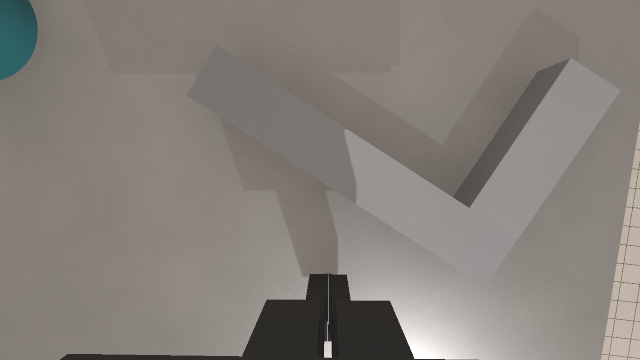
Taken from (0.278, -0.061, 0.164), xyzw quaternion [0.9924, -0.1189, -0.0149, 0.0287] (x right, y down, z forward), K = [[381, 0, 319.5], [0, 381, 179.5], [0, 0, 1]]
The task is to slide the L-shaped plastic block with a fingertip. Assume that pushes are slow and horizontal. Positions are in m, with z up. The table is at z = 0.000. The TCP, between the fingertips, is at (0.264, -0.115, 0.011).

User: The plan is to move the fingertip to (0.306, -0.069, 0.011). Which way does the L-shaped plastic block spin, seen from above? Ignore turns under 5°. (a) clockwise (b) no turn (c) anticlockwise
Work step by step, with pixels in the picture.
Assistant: The push goes from (328, 294) to (403, 160).
In the picture, it goes mostly up.
The center of mass is at (408, 161).
The push's line passes through the center of mass.
Pushing up, through the center of mass, slides it with almost no turn.
Answer: b
